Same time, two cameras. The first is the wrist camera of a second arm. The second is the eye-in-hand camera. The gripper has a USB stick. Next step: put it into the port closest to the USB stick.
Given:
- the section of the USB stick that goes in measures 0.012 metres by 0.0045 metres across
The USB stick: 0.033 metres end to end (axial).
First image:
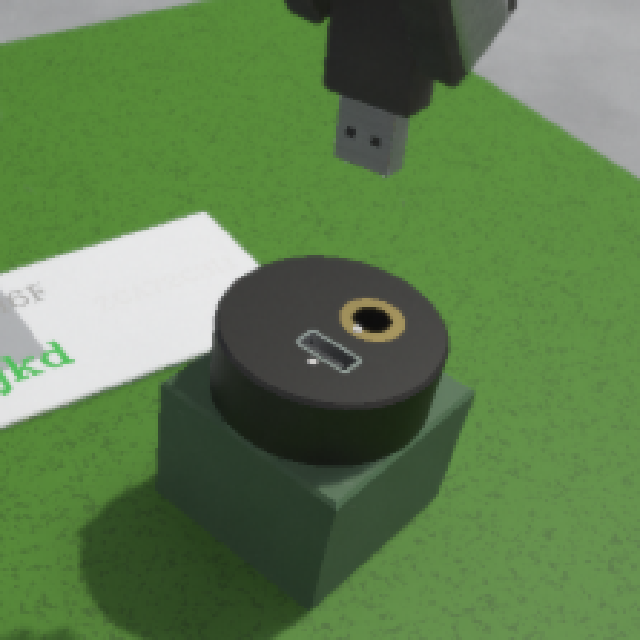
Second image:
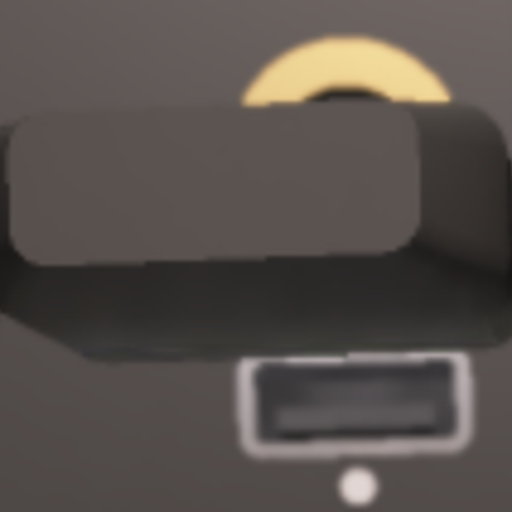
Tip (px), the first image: (367, 163)
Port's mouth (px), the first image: (328, 351)
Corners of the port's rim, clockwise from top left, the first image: (298, 342), (313, 331), (359, 360), (344, 371)
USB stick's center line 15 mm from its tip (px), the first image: (377, 79)
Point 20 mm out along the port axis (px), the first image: (344, 273)
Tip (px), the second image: (331, 308)
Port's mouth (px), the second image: (355, 401)
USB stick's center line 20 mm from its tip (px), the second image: (269, 241)
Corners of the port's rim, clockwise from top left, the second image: (251, 363), (456, 357), (458, 438), (254, 445)
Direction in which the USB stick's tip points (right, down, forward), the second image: [0.01, 0.07, 1.00]
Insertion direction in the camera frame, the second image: [-0.08, 0.07, 0.99]
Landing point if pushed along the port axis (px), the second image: (352, 400)
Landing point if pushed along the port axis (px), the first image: (327, 350)
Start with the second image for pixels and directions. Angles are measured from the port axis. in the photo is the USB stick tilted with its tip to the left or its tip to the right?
right
